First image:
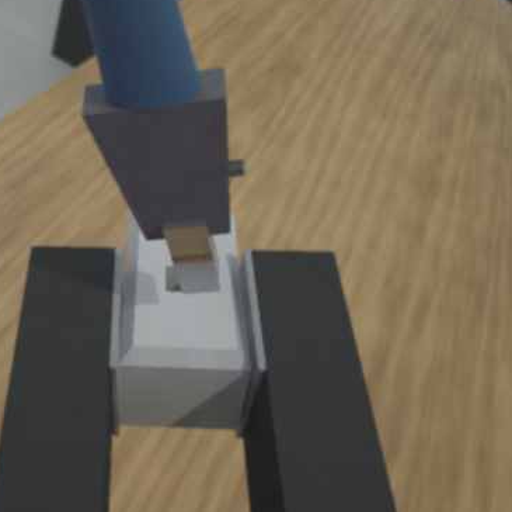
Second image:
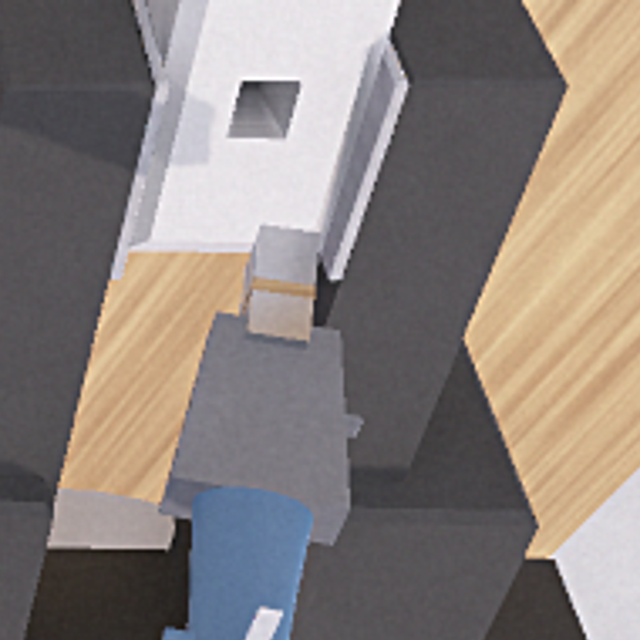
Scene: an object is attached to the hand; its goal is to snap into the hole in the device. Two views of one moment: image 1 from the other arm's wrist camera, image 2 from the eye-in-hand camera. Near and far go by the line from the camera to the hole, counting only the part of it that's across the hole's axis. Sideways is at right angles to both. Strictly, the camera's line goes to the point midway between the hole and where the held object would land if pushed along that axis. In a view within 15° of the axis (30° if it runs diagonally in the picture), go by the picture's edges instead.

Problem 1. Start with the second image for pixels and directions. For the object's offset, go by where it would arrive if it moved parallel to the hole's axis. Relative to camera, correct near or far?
Near

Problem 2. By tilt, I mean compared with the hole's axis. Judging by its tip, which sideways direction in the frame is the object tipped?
Right

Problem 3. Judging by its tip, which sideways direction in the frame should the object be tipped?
Left

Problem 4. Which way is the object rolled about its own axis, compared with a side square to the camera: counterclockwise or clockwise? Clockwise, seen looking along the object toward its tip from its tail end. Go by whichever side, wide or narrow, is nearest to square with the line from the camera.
Clockwise

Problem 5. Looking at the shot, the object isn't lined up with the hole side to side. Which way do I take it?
Right

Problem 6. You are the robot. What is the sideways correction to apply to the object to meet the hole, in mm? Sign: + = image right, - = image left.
+3.4 mm

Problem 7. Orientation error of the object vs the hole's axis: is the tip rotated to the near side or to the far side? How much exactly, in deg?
Near side, 2.0 deg
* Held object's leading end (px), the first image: (201, 277)
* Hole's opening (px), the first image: (182, 278)
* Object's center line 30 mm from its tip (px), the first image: (155, 98)
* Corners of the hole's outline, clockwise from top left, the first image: (165, 265), (199, 267), (200, 292), (165, 291)
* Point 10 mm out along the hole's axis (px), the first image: (187, 226)
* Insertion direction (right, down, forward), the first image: [-0.03, 0.77, 0.63]
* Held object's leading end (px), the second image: (282, 250)
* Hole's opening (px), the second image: (263, 110)
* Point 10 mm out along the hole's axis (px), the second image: (291, 160)
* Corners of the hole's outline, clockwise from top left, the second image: (241, 80), (302, 81), (286, 139), (226, 138)
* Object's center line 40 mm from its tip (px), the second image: (241, 600)
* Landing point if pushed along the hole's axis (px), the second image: (258, 201)
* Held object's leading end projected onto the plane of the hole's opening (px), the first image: (195, 324)

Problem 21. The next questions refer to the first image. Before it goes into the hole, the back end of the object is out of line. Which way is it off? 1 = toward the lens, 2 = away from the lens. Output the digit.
1

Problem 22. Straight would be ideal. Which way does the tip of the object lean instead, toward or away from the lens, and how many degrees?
Away from the lens, 13.0°
